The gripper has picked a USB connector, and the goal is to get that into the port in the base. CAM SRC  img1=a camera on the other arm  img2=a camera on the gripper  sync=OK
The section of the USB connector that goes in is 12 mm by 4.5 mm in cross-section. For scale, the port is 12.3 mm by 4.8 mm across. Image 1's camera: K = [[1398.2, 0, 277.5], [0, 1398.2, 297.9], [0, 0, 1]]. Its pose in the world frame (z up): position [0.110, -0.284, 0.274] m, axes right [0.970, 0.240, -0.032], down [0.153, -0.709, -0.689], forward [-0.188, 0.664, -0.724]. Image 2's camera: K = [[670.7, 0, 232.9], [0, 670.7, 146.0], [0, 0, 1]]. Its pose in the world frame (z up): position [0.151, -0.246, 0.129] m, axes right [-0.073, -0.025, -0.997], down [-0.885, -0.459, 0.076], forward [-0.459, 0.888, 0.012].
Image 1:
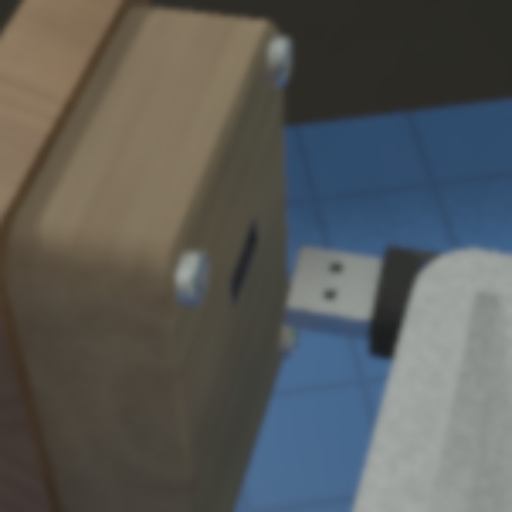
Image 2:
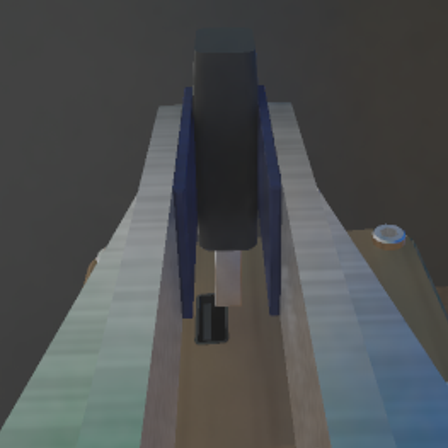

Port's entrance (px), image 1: (244, 261)
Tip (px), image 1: (292, 285)
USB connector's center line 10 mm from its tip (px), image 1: (362, 297)
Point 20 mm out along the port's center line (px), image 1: (385, 283)
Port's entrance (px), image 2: (211, 317)
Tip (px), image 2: (228, 285)
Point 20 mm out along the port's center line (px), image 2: (201, 226)
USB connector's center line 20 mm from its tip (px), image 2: (226, 186)
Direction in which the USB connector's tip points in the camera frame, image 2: [0.01, 0.91, 0.42]
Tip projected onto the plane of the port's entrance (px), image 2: (231, 315)
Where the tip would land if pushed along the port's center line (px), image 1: (245, 278)
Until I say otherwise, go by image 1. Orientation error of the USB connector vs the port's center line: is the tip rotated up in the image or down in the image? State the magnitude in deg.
1 degree up
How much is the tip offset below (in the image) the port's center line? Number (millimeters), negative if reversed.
2
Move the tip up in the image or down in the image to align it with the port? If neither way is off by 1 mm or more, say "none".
Up
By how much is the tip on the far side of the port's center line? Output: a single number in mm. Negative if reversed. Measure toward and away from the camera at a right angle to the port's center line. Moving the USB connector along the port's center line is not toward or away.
3
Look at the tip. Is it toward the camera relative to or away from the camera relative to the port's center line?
Away
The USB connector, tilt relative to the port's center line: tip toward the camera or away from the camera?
Toward
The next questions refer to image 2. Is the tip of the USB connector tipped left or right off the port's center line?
Left
